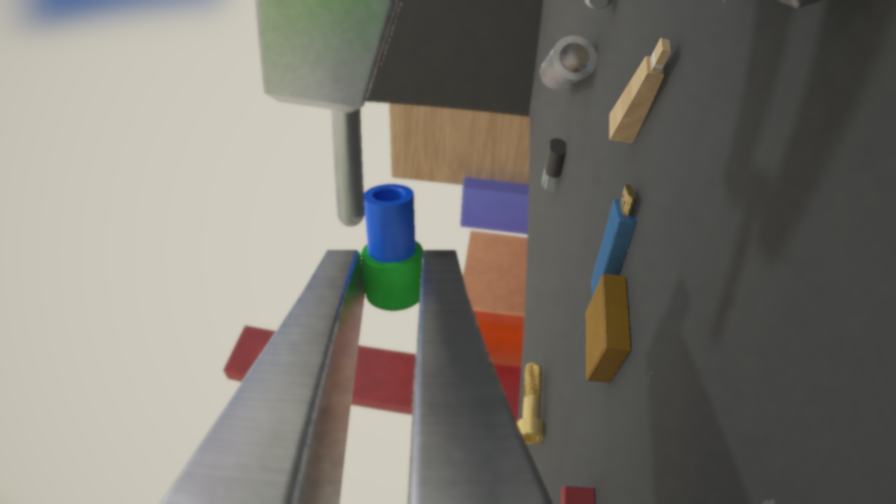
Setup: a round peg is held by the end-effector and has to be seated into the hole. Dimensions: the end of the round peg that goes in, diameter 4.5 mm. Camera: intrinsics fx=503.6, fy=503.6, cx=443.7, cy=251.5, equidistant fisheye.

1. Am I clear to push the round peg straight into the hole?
Not yet. Swing the round peg's rear end 12 deg to the near side, pivoting on its leading end. Shift the round peg 6.9 mm right and 17.0 mm to the far side. Then push it straight in.
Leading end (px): (351, 226)
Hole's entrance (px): (388, 194)
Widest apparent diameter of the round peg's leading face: 13 px
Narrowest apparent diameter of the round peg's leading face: 4 px
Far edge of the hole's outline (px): (387, 187)
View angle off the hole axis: 65 deg
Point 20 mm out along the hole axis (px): (383, 93)
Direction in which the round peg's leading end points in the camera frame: [0.00, 0.94, 0.35]
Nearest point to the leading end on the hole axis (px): (387, 179)
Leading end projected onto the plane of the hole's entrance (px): (353, 242)
